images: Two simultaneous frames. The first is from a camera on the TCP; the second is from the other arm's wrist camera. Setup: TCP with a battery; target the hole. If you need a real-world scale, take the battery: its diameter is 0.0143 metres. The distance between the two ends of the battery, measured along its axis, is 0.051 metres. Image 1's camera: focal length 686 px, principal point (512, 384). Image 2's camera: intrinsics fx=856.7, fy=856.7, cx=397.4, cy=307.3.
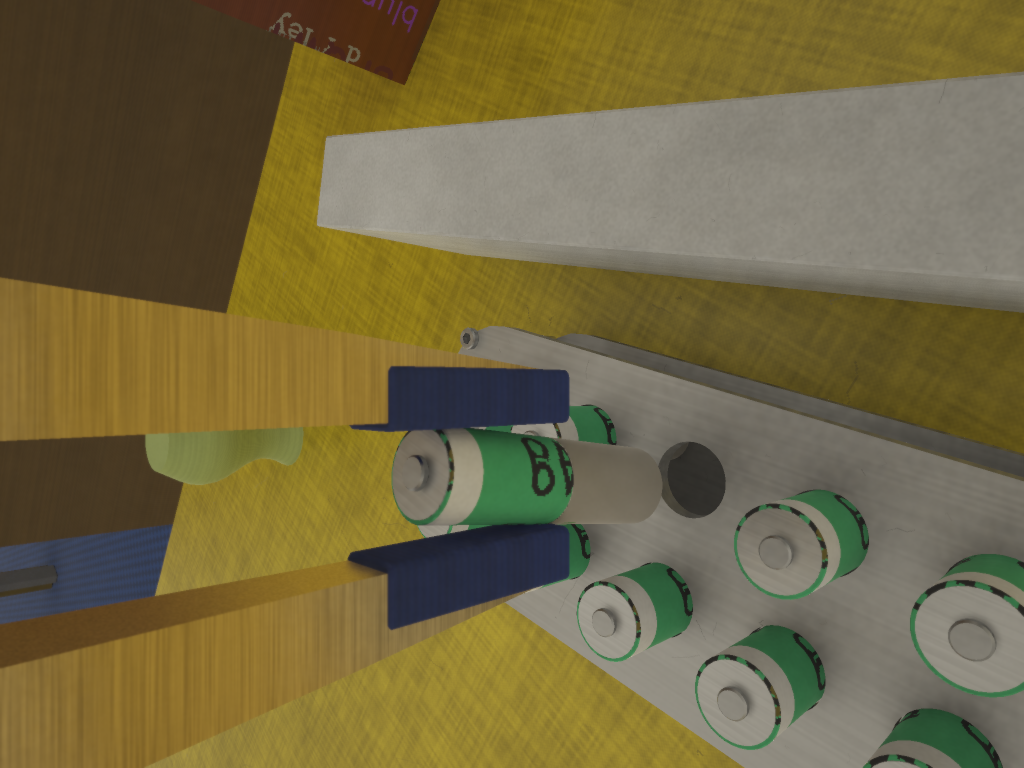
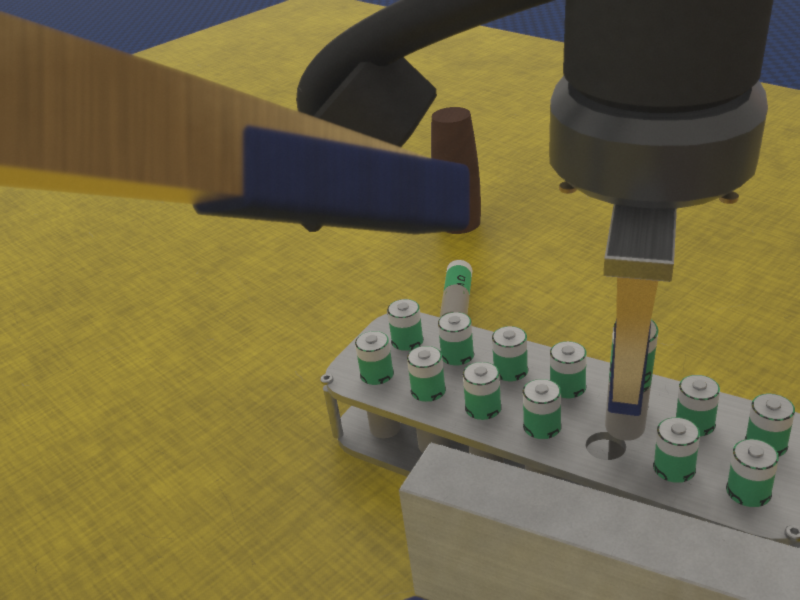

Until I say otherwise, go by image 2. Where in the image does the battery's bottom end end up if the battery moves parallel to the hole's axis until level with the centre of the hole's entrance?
(623, 446)

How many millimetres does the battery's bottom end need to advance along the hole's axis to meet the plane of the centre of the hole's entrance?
11 mm

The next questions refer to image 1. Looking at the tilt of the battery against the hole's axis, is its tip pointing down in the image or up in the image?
Down

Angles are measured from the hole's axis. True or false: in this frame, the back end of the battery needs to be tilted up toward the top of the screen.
False

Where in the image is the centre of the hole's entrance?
(690, 479)

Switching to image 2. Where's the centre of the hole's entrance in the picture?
(605, 445)

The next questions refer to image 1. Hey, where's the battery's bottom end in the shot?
(631, 485)

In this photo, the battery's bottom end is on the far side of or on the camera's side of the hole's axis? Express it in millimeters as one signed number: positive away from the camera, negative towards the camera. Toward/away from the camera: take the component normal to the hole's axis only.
+6

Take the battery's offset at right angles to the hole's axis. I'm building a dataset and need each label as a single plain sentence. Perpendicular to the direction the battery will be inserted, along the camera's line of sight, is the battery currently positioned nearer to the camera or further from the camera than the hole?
It is positioned further from the camera.

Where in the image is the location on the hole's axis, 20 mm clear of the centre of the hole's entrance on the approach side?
(631, 490)

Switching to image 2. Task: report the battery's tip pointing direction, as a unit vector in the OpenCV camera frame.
[0.11, 0.73, 0.68]

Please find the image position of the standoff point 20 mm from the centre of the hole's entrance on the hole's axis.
(607, 405)

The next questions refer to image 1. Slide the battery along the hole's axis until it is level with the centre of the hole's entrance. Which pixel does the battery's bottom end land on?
(661, 479)

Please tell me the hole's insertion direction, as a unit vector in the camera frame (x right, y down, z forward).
[0.69, 0.01, 0.72]

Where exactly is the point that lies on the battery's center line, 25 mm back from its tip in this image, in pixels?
(541, 480)

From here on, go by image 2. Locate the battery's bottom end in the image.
(624, 425)

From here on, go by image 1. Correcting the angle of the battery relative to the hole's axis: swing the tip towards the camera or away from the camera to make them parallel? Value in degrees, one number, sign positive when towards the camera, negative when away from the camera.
0

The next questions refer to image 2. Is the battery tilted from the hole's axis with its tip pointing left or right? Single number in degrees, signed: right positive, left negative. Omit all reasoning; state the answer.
-2
